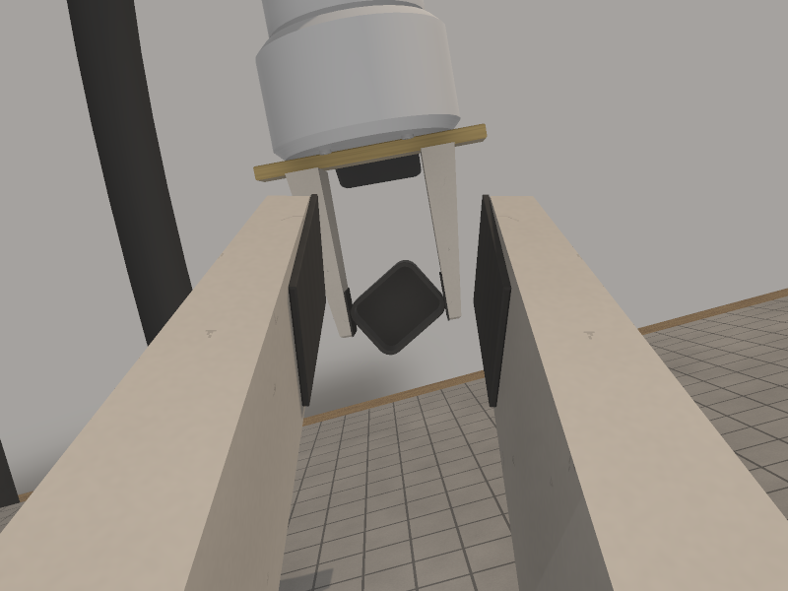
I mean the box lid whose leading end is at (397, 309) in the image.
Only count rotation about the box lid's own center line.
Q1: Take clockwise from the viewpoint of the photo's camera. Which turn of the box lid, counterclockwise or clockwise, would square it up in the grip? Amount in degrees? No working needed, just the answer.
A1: Clockwise, 32 degrees

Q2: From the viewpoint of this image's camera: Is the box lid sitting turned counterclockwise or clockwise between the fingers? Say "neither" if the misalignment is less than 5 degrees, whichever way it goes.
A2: Counterclockwise

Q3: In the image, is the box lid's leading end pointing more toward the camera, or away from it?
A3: Toward
